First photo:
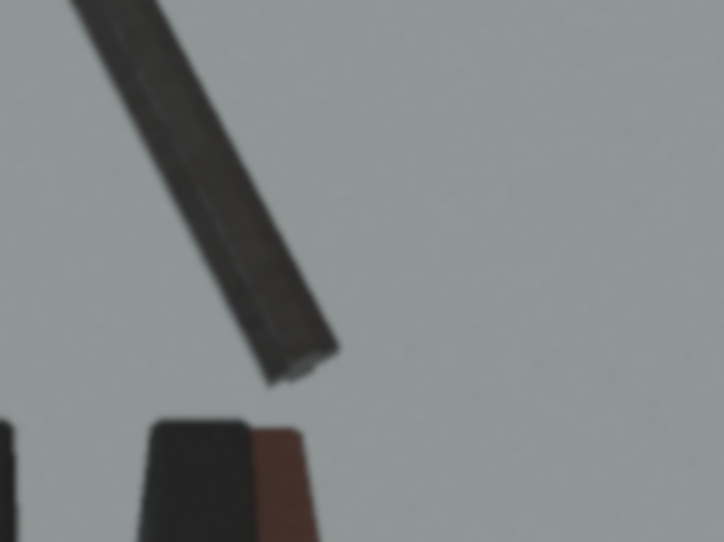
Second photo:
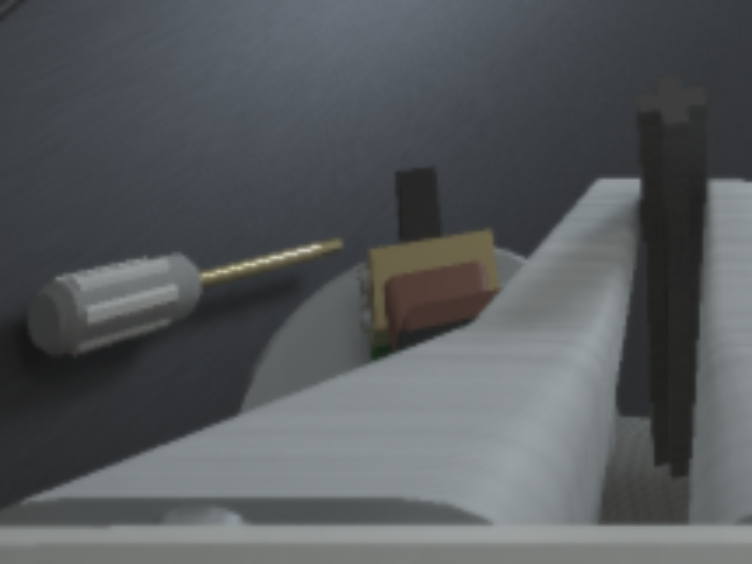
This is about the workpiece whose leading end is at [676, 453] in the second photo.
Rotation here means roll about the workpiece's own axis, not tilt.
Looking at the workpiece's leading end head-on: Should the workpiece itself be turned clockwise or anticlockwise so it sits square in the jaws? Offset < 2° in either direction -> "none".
anticlockwise

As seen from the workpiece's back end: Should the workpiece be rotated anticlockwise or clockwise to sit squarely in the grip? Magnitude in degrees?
11.8° clockwise

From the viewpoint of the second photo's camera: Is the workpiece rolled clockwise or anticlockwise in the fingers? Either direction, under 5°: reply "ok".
anticlockwise
